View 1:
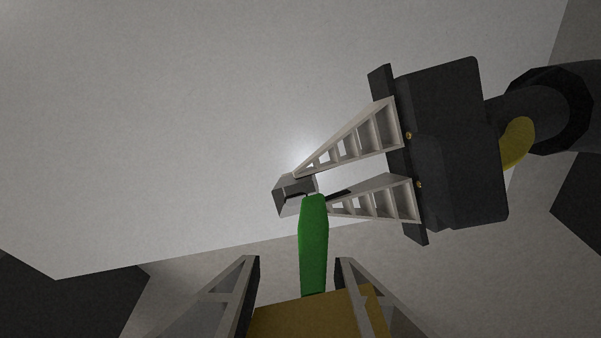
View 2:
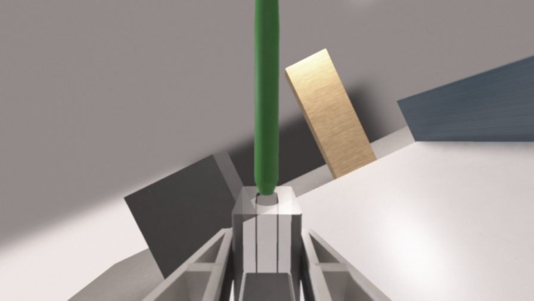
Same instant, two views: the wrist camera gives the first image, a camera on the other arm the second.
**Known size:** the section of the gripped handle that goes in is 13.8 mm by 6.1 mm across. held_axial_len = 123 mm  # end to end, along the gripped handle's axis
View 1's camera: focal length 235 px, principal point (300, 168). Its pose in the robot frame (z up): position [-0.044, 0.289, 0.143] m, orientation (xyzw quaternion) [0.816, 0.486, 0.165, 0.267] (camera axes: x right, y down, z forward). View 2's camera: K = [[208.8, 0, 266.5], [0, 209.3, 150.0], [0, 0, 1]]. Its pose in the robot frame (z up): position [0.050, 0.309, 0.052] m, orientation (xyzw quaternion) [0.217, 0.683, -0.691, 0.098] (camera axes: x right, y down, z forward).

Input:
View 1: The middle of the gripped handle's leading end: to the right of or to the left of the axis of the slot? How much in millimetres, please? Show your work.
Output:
Leading end at (313, 197), slot at (295, 199)
Gap along the axis ≈ 5.8 mm
Pushed straight in, it lands at (313, 194)
Its miss has a component of 16.8 px to the right
Scale that way ≈ 1.6 px/mm
Offset = 16.8 / 1.6 = 10.5 mm
=> 10.5 mm right
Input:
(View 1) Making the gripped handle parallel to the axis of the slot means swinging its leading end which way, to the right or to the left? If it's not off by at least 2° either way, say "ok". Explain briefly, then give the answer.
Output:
Leading end at (313, 197)
50 mm back along its center line: (313, 236)
If it were straight, that would be at (313, 237)
The difference has a component of 0.3 px to the left
At about 2.58 px/mm, that's 0.3 / 2.58 = 0.1 mm
Its tail end leans asin(0.1 / 50) = 0° that way
=> ok
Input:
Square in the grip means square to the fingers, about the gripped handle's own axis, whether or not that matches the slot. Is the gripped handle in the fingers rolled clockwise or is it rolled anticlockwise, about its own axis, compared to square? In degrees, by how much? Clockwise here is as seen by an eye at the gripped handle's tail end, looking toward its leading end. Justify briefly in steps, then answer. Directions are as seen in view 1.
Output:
Across its leading end, its midline runs from (306, 199) to (319, 196)
Square in the fingers, that would run from (306, 197) to (320, 198)
So it's rolled about 18° anticlockwise
=> 18° anticlockwise
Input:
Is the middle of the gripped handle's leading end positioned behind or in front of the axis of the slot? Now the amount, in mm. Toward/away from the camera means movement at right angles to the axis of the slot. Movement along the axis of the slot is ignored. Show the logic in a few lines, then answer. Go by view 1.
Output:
View 1: leading end at (313, 197), slot at (295, 199)
View 2: leading end at (266, 190), slot at (266, 197)
Let g be the gap along the axis, d the offset away from view 1's camera, and s the offset to the right in view 1
s ≈ 10.4 mm
In view 1 it looks -3.2 mm out along the axis: 0.32 g + 0.94 d - 0.11 s = -3.2
In view 2 it looks 1.8 mm out along the axis: 0.95 g + 0.12 d - 0.3 s = 1.8
Solving: g = 5.7 mm, d = -4.1 mm
=> 4.1 mm in front
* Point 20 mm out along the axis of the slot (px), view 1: (293, 210)
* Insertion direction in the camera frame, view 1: [0.05, -0.19, 0.98]
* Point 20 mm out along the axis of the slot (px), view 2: (266, 137)
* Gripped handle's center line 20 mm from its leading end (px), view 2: (266, 117)
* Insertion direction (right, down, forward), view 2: [0.00, 0.99, 0.11]
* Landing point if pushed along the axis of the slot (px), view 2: (266, 210)
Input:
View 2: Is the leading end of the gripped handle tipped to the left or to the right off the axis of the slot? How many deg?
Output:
0°
